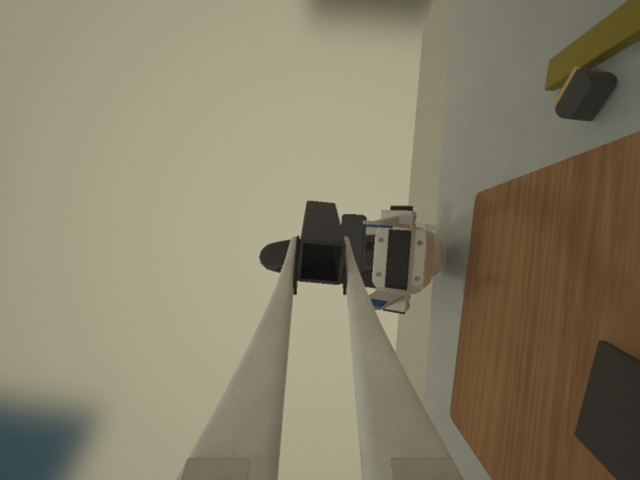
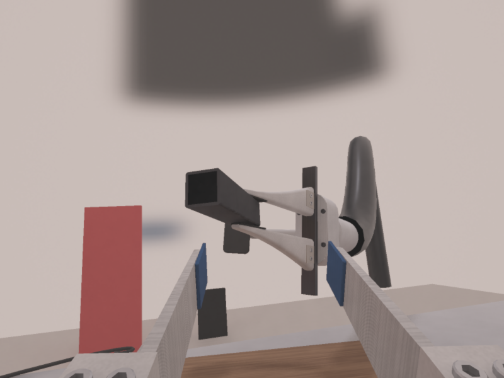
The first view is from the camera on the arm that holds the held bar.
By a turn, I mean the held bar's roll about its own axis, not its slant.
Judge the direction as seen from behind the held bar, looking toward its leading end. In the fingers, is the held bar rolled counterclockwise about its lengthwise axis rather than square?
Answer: no
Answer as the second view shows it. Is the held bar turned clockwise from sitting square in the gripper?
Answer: no
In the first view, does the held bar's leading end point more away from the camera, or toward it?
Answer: away
